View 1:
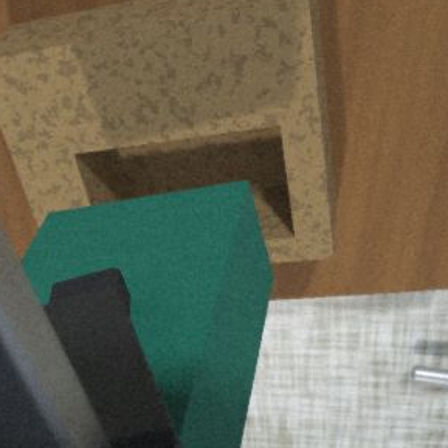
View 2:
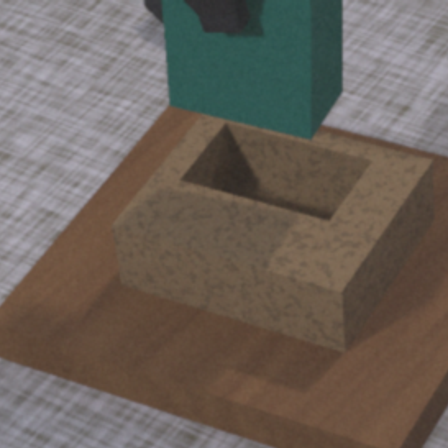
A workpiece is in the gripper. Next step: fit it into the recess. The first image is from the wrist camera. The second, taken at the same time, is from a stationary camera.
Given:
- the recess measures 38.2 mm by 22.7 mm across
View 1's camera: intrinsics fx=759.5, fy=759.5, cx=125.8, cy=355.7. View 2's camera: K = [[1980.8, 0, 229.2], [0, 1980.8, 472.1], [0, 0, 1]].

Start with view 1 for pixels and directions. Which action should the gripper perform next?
Tilt the workpiece's tail end 3° towards the camera, pivoting on its tip. Twist it 4° clockwise, as seen from its tail end. Move the workpiece 4.4 mm away from the camera. Then slide it straight in.
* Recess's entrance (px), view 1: (184, 196)
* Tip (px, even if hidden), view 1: (160, 242)
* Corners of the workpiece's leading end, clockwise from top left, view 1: (53, 212), (246, 181), (270, 272), (90, 292)
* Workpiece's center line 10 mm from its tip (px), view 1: (146, 281)
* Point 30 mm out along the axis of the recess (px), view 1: (153, 292)
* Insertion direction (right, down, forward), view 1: [0.22, -0.66, 0.71]
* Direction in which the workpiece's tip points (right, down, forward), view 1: [0.25, -0.69, 0.68]
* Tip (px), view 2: (256, 101)
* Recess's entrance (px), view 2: (276, 170)
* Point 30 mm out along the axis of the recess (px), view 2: (266, 62)
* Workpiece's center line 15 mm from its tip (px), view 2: (254, 43)
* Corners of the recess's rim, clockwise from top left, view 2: (225, 122), (372, 160), (329, 221), (179, 180)
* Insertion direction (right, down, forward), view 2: [0.09, 0.67, 0.74]
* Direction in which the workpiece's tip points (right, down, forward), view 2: [0.03, 0.68, 0.73]
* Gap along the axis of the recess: 22.5 mm
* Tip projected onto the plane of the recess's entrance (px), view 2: (263, 181)
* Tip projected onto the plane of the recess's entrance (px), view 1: (184, 174)
